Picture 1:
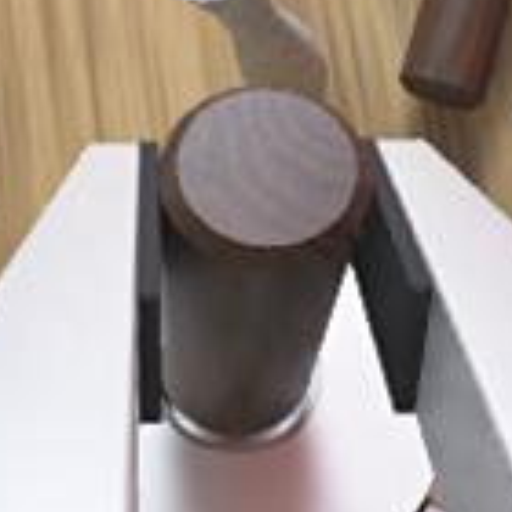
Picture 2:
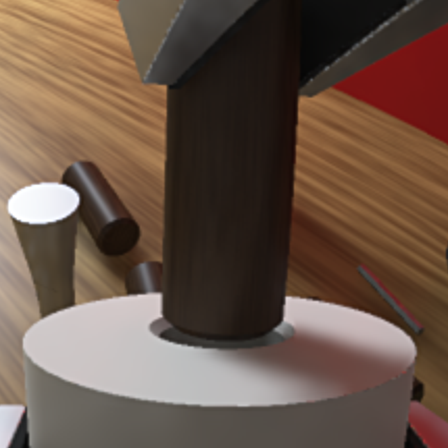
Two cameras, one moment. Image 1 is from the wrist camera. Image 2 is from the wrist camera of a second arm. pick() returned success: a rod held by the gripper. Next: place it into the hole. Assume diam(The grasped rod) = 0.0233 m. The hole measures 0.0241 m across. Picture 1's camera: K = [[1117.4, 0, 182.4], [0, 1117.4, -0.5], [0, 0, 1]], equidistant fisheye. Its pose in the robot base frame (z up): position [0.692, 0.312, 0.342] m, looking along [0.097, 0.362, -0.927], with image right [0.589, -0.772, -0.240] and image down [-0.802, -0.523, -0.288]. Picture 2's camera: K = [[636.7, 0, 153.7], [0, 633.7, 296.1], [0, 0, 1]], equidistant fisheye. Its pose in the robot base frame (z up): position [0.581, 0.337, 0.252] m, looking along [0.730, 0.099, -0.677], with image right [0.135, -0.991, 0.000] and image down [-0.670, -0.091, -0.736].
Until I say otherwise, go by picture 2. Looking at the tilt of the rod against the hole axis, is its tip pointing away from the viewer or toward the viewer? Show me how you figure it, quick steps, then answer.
If it were straight, the rod would be seen about 75° from end-on
It's seen about 71° from end-on
Its back end leans 75 - 71 = 4° toward the viewer, so its tip points away from the viewer
Answer: away
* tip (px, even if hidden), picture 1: (235, 370)
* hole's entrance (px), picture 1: (236, 372)
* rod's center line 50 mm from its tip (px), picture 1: (257, 229)
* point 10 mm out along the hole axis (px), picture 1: (241, 345)
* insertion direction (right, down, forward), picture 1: [-0.03, 0.68, 0.73]
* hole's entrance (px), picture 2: (222, 327)
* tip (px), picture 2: (221, 323)
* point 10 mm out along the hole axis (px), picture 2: (223, 276)
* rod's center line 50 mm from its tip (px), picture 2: (234, 54)
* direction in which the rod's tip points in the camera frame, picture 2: [-0.02, 0.96, 0.29]
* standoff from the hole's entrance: 0.9 mm
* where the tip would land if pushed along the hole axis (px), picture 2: (221, 327)
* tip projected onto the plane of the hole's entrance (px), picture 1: (235, 372)

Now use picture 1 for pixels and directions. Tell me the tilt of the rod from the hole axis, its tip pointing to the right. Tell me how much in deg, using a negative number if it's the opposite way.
0
